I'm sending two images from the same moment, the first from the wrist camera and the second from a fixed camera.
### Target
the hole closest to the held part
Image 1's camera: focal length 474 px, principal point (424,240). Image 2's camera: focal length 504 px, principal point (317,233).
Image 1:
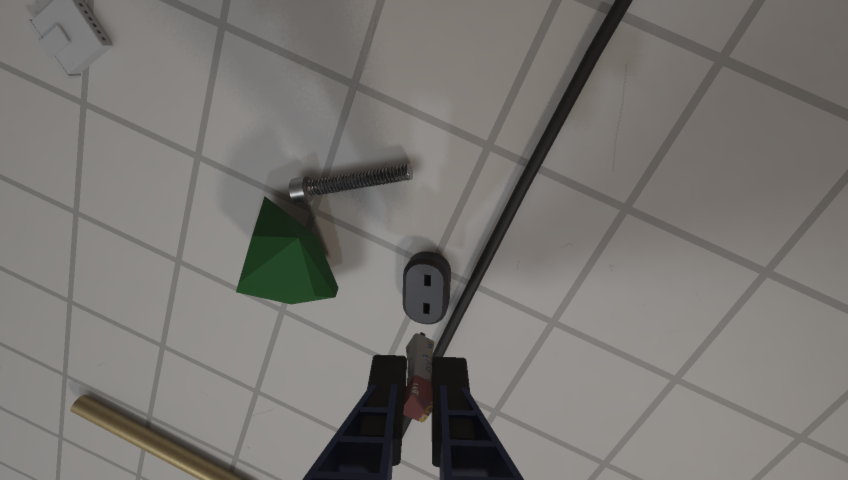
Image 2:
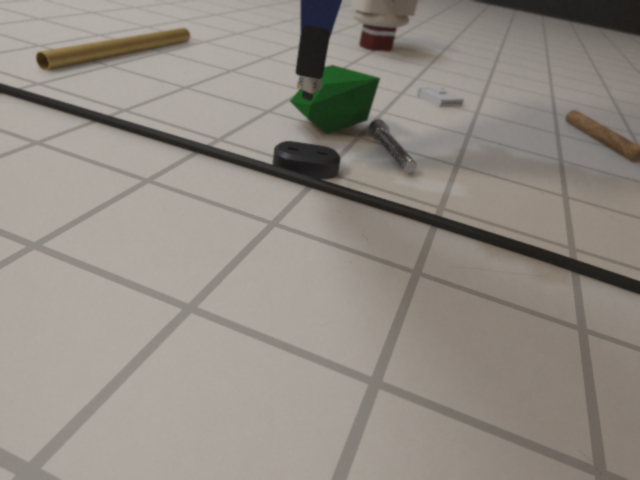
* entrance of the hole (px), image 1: (426,308)
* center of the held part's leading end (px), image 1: (420,336)
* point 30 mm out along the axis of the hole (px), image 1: (407,355)
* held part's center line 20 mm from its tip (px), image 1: (419,375)
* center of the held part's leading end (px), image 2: (307,98)
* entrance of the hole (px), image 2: (293,148)
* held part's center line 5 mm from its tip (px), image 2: (308,86)
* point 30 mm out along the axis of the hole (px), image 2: (304,75)
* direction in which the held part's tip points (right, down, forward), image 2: [-0.16, 0.72, 0.68]
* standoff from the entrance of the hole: 22 mm
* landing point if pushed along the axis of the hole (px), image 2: (299,152)
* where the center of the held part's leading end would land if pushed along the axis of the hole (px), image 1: (432,304)
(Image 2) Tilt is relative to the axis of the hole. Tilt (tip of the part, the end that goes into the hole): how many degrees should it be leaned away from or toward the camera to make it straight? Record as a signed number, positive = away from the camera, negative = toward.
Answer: -11°
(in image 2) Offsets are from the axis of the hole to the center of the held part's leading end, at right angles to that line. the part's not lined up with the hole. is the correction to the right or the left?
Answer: to the left
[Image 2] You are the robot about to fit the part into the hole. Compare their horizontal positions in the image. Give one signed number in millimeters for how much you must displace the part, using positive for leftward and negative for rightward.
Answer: +2 mm
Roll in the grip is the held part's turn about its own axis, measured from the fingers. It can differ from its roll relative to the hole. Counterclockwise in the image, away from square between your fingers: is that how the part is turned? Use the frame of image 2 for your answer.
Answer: No
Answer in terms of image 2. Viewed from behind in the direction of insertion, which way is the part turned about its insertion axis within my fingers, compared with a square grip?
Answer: Clockwise
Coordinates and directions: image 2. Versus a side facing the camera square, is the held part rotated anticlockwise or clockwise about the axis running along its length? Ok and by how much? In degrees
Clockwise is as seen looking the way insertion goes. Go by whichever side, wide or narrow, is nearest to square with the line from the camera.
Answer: Unclear from this view: probably between 65° clockwise and 18° clockwise. A closer look or another angle would help.
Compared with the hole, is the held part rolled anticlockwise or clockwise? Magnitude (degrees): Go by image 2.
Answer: 27° clockwise
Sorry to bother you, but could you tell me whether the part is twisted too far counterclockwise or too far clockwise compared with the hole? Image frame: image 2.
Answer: Clockwise
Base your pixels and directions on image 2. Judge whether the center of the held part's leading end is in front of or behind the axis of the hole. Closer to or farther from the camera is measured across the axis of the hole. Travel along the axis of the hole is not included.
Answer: in front
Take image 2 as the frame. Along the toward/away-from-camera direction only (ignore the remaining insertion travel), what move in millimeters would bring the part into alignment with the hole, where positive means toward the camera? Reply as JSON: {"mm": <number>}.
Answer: {"mm": -2}
